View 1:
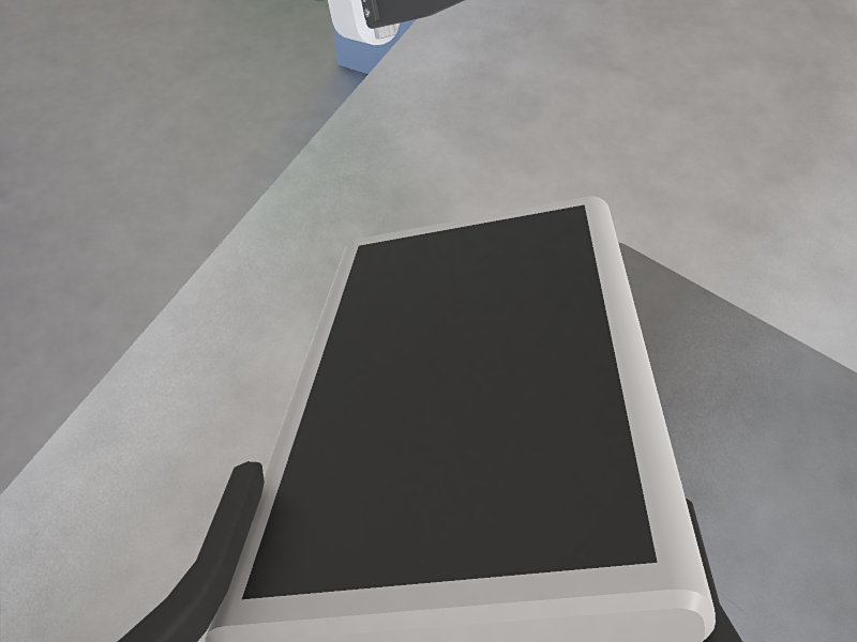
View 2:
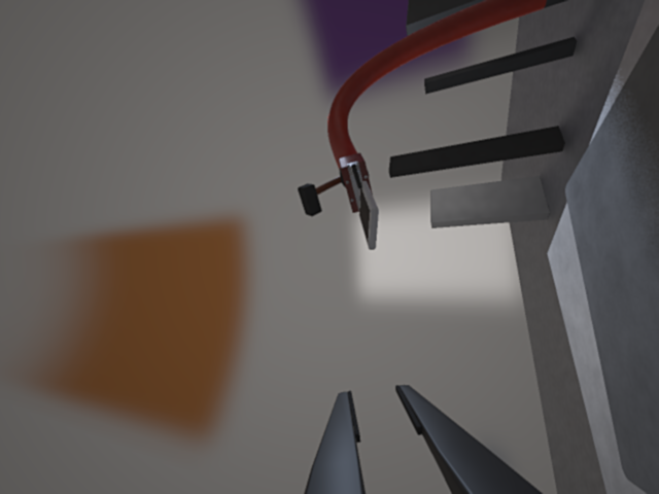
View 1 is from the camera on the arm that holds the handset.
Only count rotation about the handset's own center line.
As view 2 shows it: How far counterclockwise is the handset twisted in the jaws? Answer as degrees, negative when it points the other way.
-15
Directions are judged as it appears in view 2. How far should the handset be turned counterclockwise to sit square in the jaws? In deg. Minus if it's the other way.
15
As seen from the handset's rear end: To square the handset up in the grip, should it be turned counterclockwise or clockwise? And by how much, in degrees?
15° clockwise
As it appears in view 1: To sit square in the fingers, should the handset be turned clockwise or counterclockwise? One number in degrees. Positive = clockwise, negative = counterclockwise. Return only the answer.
15
